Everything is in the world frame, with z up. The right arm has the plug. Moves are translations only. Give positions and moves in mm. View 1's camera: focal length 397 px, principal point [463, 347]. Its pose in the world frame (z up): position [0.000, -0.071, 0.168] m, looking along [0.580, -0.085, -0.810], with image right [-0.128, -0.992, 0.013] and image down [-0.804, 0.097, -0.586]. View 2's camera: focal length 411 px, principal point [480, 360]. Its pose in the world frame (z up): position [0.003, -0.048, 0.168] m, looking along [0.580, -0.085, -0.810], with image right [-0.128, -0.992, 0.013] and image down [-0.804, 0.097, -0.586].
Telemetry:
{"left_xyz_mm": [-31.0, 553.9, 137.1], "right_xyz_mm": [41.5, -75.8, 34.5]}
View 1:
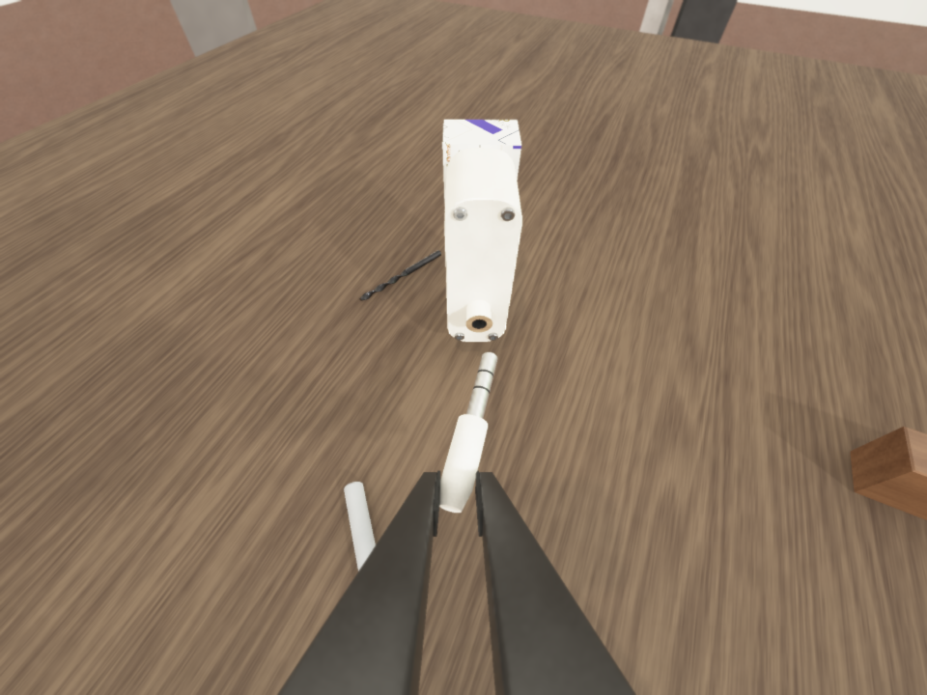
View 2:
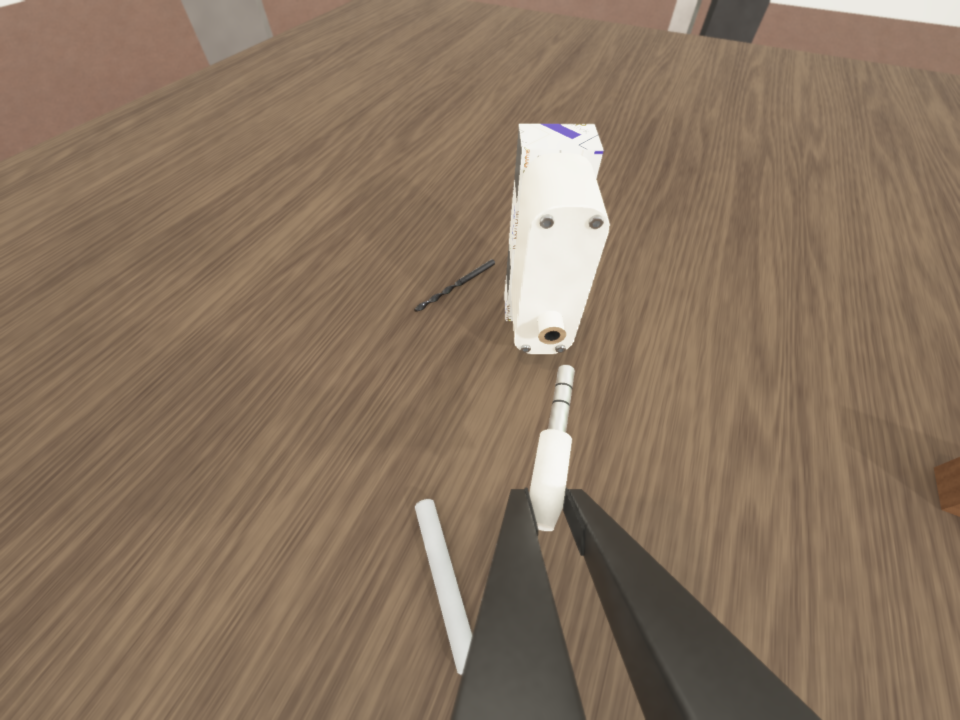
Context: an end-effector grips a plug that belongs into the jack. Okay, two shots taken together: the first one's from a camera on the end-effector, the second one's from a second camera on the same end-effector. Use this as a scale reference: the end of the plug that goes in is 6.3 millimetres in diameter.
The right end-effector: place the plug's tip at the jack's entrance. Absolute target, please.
[57.5, -73.7, 35.3]
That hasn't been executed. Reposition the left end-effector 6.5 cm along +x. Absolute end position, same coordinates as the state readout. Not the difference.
[34.0, 553.9, 137.1]
